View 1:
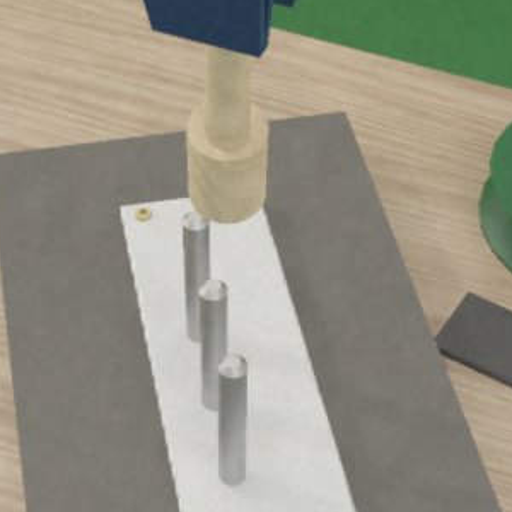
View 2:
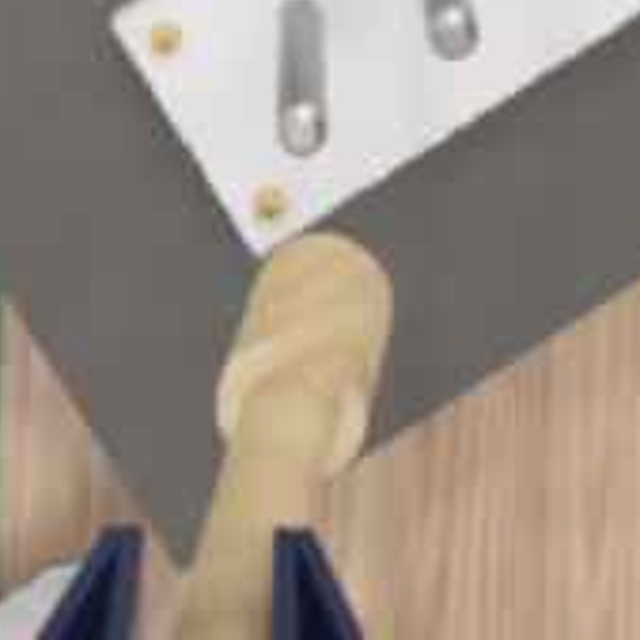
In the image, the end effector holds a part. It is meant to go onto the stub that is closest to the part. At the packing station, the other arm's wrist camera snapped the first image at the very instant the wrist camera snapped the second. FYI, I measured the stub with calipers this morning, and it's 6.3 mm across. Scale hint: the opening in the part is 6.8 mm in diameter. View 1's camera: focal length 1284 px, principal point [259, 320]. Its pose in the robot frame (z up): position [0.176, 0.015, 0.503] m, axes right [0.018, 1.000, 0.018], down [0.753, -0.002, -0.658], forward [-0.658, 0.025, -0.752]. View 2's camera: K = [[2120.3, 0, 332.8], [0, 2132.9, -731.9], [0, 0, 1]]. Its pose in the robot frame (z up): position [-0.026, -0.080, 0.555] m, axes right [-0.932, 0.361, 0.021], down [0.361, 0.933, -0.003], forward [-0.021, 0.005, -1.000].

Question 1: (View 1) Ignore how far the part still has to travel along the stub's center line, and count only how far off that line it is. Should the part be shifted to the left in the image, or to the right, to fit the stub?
It should be shifted to the right.

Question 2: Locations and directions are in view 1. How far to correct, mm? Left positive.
-1.1 mm

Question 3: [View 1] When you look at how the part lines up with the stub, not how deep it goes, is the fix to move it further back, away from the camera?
No

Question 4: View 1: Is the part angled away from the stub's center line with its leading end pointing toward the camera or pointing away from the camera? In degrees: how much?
11° away
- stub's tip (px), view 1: [232, 361]
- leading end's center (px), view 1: [227, 193]
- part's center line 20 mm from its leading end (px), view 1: [227, 122]
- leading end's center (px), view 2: [324, 298]
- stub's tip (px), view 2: [302, 136]
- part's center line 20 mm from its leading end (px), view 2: [287, 421]
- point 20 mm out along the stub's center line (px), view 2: [303, 209]
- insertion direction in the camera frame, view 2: [-0.02, 0.00, 1.00]
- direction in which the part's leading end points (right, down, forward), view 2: [0.16, -0.07, 0.98]
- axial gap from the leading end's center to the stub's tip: 44.3 mm
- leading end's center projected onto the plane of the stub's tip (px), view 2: [318, 120]
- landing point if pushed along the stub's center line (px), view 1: [227, 352]
